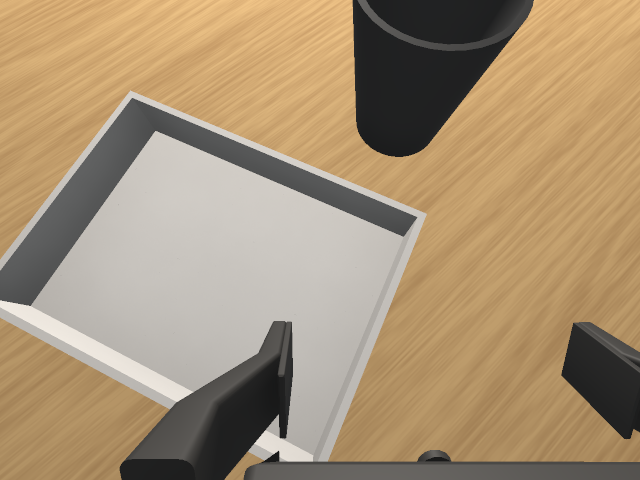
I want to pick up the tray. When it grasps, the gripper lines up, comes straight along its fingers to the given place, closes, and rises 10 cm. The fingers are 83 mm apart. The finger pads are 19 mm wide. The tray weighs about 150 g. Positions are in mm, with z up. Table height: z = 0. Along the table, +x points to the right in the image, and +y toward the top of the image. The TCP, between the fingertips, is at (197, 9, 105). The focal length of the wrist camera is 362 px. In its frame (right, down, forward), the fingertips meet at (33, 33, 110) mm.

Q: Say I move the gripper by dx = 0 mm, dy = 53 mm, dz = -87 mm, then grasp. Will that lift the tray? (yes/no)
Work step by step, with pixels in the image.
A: Open fingertips: (305, 256) and (449, 256)
Their height above the table: 19 mm
Way in: clear.
The fingers overlap it by 28 mm from their tips.
Width at the pads: 16 mm
Once gripped, the pads press on it head-on.
Weight: about 150 g
Center of mass: (220, 267)
The pads can hold that.
Answer: yes

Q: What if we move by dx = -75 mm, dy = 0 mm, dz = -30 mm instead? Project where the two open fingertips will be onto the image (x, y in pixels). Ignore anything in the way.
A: (101, 350) and (319, 351)

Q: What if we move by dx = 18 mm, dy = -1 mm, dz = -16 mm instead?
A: (349, 353) and (590, 353)
